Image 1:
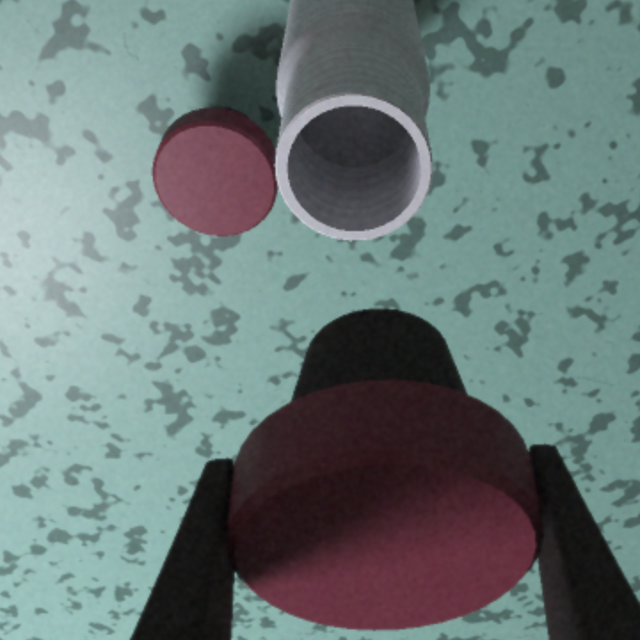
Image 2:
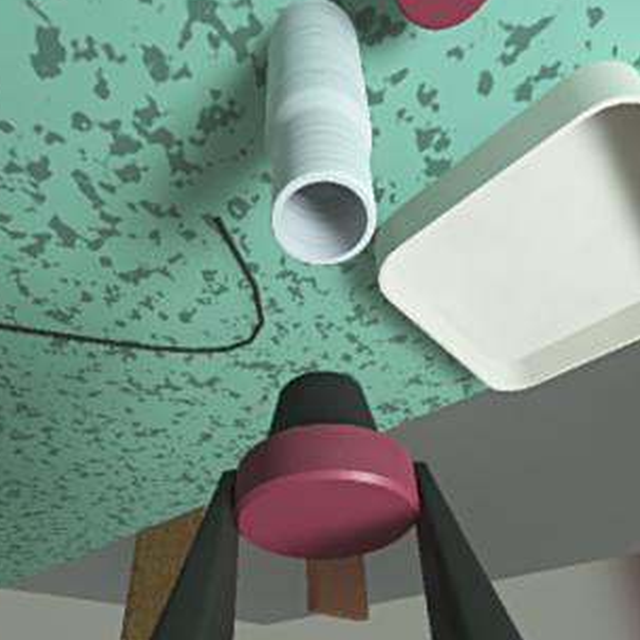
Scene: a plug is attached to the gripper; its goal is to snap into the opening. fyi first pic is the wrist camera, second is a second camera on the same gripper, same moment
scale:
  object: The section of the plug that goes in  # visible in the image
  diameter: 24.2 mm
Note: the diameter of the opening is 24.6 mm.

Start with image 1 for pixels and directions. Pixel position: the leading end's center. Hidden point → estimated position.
[378, 363]
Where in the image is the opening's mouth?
[354, 171]
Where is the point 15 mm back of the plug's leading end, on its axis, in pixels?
[381, 452]
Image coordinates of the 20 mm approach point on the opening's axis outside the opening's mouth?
[355, 224]
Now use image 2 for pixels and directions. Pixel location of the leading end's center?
[321, 401]
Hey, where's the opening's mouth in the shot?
[323, 223]
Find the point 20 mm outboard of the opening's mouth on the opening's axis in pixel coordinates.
[326, 274]
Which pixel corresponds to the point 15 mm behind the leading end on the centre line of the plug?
[324, 458]
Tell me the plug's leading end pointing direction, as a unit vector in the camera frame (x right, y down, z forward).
[-0.04, -0.80, 0.60]
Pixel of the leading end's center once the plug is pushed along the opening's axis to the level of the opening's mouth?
[313, 225]
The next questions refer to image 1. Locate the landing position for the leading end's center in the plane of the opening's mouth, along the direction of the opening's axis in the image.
[369, 167]
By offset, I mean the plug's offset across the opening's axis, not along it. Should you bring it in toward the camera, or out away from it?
Out away from it
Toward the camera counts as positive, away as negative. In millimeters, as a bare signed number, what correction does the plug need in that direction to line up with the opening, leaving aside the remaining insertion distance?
-0.7
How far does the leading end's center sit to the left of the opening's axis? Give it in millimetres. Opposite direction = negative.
-2.8
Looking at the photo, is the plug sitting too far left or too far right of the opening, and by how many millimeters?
Too far right, 2.8 mm
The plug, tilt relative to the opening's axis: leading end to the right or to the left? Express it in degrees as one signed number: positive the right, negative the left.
0
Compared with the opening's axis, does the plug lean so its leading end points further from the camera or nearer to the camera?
nearer
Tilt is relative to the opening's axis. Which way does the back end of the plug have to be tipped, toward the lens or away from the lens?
Toward the lens
